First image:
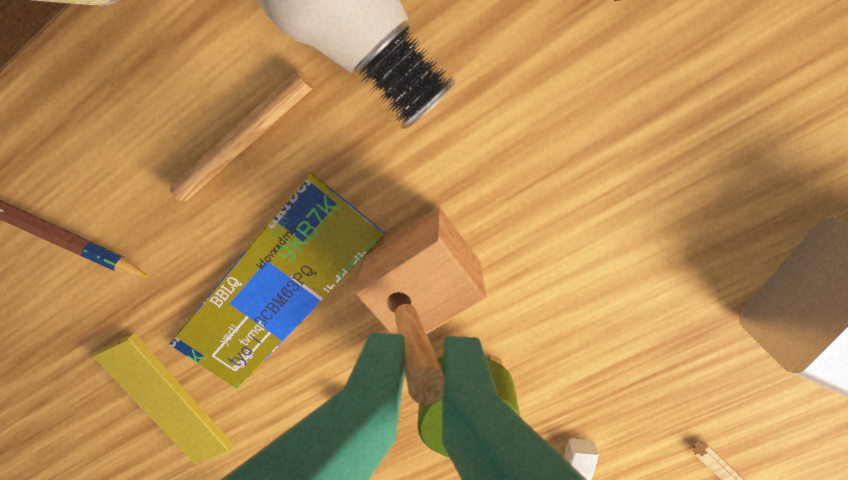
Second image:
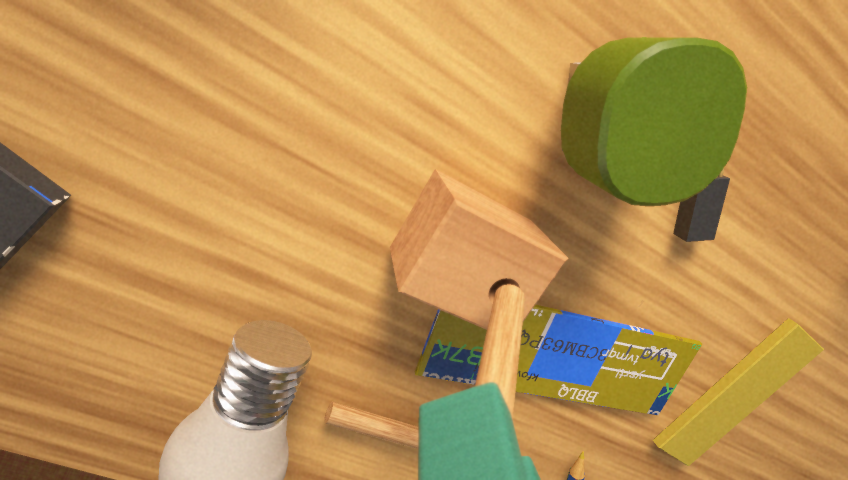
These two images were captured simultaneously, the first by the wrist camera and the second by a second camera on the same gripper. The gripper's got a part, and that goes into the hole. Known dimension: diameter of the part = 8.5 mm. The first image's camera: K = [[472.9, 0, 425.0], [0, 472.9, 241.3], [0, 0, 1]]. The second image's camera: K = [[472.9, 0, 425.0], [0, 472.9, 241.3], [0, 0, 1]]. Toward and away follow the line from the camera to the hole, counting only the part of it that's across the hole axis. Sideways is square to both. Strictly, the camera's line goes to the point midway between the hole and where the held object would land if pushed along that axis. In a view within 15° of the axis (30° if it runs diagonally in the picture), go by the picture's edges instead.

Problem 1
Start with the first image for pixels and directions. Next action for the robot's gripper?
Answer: Tilt the part's rear end 5 degrees to the left and 22 degrees further from the camera, pivoting on its leading end. Move the part 3.3 mm to the left. Then push it straight in.

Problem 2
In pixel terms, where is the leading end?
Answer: (406, 315)

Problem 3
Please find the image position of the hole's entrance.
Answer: (399, 303)

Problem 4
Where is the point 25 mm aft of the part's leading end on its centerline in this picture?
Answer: (410, 331)

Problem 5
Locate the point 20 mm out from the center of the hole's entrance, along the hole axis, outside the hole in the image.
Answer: (394, 332)

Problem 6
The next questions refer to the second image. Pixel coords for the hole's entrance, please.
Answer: (504, 292)

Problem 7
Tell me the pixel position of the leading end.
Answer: (509, 297)

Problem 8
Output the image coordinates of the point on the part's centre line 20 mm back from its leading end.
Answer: (503, 339)

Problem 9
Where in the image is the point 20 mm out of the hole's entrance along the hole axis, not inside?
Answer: (527, 330)

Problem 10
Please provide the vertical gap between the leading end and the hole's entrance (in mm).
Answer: 8.2 mm

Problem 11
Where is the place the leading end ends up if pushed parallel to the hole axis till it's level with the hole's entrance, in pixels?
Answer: (501, 284)

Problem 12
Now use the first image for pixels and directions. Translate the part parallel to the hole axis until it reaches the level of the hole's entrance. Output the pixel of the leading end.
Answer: (407, 303)
